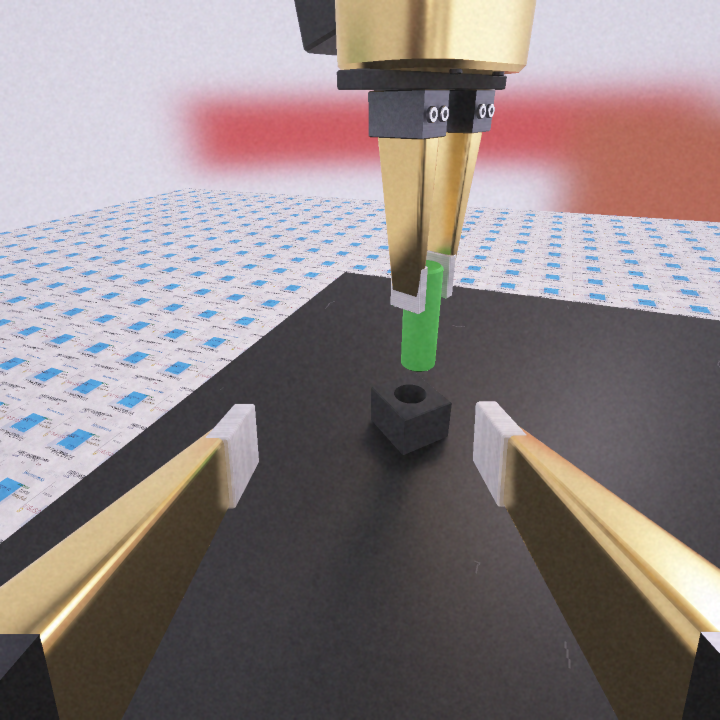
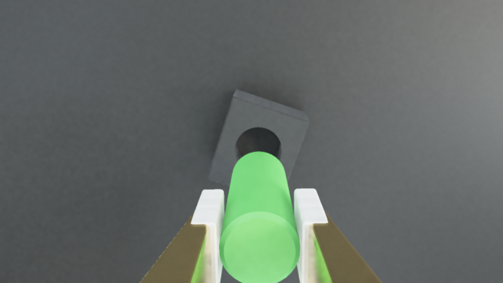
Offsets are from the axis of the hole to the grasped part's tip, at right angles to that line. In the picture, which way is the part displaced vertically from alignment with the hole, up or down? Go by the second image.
Down
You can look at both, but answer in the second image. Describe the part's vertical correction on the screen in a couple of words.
Move it up
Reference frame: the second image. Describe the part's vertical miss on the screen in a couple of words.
Too far down
